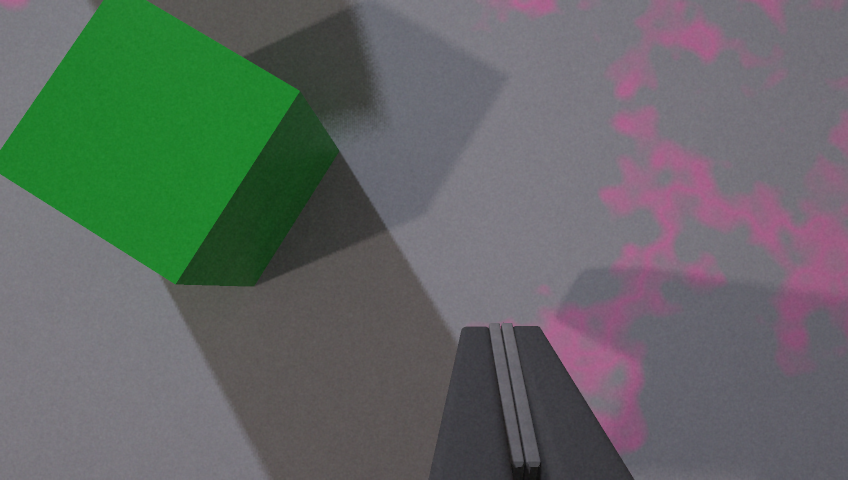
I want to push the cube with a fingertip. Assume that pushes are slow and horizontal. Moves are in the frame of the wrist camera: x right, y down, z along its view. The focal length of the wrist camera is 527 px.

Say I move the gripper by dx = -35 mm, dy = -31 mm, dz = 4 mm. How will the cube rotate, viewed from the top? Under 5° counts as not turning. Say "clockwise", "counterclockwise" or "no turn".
counterclockwise
